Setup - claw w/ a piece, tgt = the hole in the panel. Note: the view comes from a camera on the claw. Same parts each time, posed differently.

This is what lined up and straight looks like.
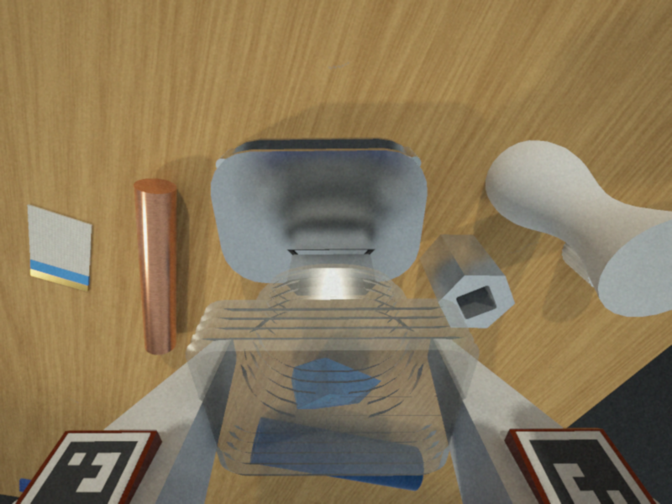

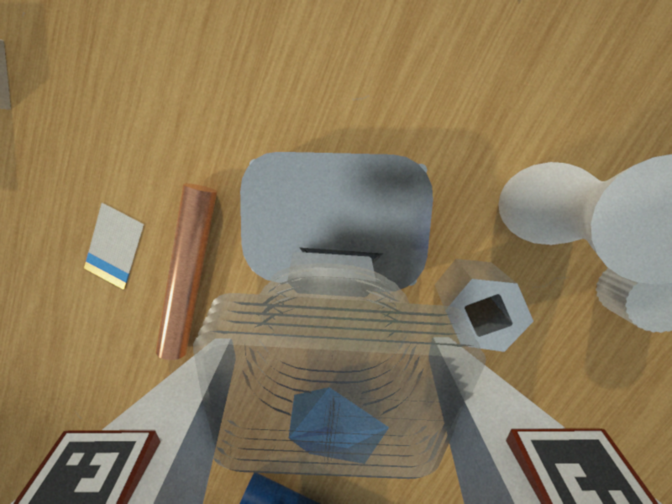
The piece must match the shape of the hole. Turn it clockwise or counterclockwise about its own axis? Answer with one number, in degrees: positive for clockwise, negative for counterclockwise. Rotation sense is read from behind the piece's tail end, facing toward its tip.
-4

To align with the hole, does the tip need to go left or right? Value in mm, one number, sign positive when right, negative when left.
+2.3

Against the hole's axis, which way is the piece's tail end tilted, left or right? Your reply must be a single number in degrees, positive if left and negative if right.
-10

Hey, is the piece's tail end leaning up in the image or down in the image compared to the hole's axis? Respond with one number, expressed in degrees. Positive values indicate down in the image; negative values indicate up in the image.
+19
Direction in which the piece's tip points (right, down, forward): [0.00, -0.51, 0.86]

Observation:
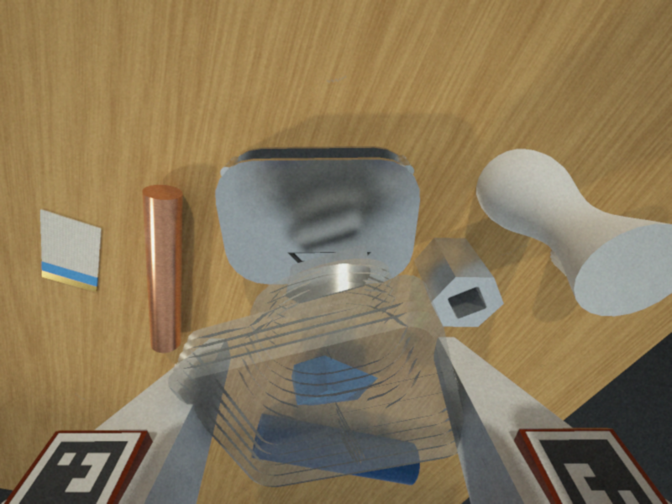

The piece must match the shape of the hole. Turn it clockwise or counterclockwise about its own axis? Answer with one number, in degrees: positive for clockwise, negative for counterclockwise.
+18

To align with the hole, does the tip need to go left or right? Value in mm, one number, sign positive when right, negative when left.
0.0

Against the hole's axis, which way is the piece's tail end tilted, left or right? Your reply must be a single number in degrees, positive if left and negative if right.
0

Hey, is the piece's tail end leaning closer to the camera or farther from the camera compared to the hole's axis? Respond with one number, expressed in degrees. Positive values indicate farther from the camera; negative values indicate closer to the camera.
0
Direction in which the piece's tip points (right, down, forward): [0.00, -0.51, 0.86]

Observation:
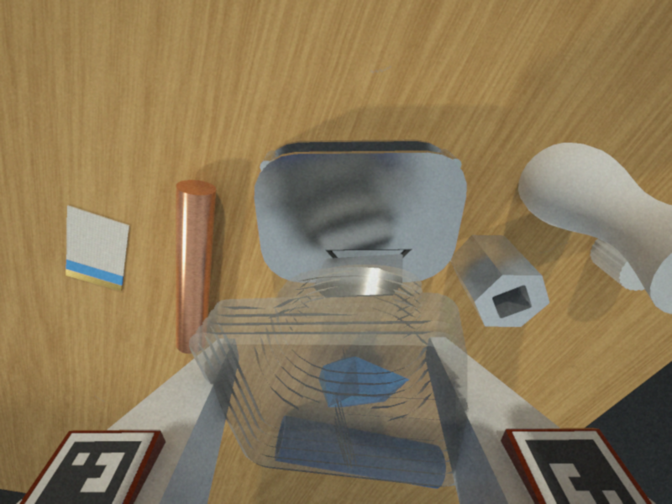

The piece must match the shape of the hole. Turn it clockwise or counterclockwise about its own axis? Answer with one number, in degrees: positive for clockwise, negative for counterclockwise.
+10

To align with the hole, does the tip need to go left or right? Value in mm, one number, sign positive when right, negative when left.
+2.1

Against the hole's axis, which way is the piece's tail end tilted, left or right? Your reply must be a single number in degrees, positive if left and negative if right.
+11

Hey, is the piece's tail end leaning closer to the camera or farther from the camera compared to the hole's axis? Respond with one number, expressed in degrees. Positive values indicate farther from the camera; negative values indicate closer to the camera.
-3
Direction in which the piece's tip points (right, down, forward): [0.20, -0.49, 0.85]

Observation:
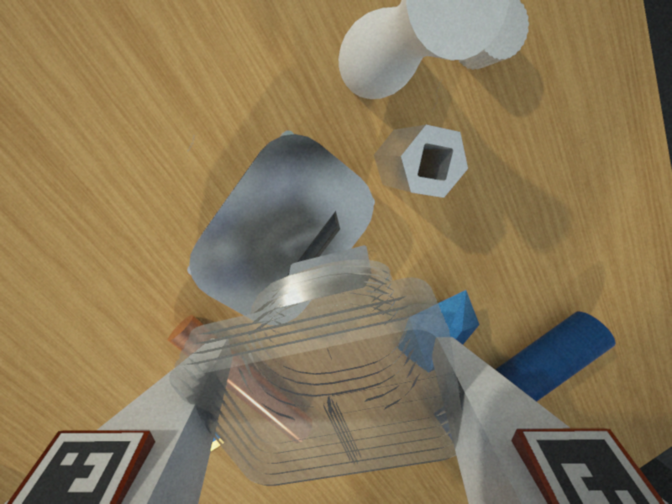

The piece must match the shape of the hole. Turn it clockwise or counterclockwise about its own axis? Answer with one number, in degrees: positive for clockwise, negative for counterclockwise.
-34

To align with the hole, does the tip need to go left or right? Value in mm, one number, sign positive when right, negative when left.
-2.3

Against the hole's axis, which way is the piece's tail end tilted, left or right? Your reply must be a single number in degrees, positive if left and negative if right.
+12

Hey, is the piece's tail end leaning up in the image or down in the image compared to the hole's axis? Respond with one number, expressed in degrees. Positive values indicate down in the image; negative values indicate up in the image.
+14
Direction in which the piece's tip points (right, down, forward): [0.00, -0.51, 0.86]

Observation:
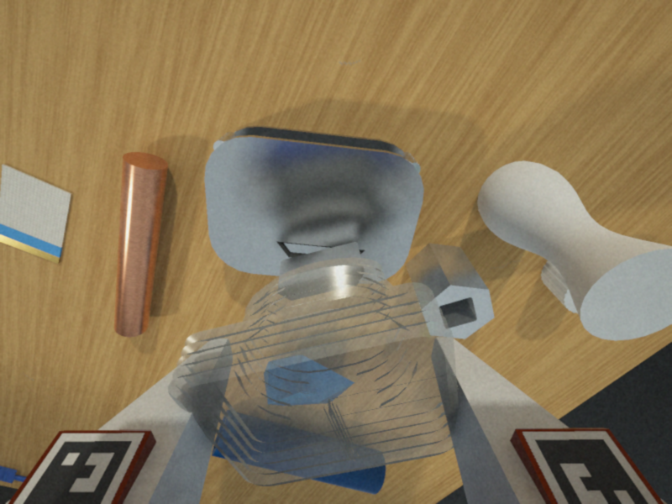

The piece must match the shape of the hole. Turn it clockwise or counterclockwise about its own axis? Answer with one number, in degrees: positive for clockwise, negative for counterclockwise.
+21

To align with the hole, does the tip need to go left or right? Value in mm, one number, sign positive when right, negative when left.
+0.1

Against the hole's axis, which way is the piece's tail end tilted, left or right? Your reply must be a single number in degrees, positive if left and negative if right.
-4

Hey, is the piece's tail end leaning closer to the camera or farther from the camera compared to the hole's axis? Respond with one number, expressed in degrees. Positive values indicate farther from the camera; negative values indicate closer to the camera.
+2
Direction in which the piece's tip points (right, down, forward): [-0.06, -0.55, 0.83]

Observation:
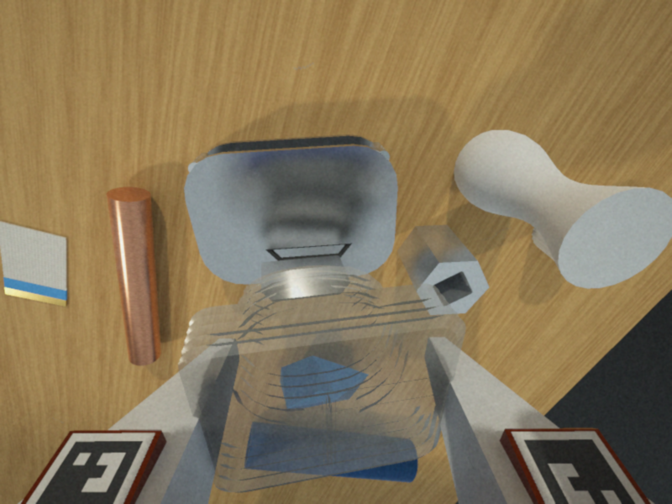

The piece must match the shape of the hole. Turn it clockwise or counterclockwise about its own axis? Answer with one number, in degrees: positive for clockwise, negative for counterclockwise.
-2

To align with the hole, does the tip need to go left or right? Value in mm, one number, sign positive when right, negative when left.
+3.5

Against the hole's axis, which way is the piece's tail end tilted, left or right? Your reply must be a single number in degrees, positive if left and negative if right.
-6

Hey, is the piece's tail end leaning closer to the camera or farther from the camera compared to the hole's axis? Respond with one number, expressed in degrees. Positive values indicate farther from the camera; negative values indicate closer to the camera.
-2
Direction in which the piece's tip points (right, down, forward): [-0.17, -0.47, 0.86]

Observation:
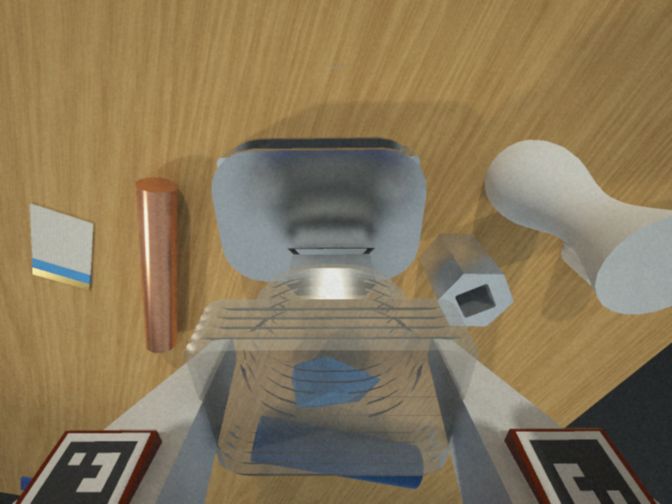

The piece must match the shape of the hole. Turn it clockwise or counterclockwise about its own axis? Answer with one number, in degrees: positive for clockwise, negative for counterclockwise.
0

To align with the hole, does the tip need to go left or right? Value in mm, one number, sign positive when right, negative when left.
0.0

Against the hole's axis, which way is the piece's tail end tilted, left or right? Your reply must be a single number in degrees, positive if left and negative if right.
0

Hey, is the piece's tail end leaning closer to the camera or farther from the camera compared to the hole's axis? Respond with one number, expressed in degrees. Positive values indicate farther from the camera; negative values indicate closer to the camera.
0
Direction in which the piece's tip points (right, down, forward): [0.01, -0.51, 0.86]
